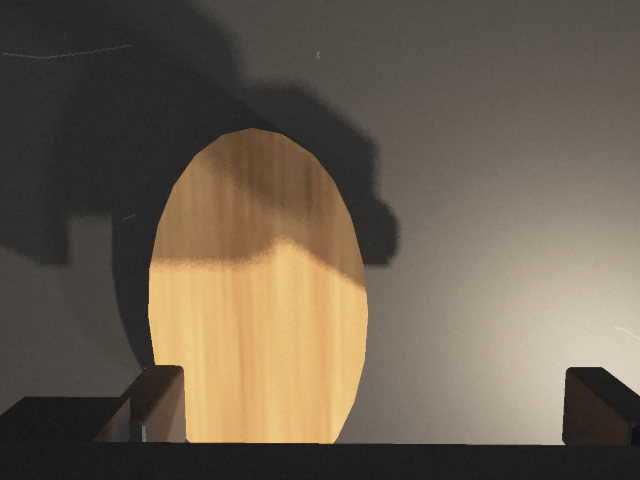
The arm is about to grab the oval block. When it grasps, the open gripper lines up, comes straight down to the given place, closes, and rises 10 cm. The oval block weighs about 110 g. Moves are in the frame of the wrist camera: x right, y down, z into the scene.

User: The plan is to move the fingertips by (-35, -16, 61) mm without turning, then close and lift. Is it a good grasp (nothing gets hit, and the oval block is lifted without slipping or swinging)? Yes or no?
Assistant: Yes

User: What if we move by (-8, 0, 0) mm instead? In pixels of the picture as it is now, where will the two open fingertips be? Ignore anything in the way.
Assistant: (154, 402) and (531, 404)

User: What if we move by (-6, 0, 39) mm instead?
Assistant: (195, 368) and (492, 369)
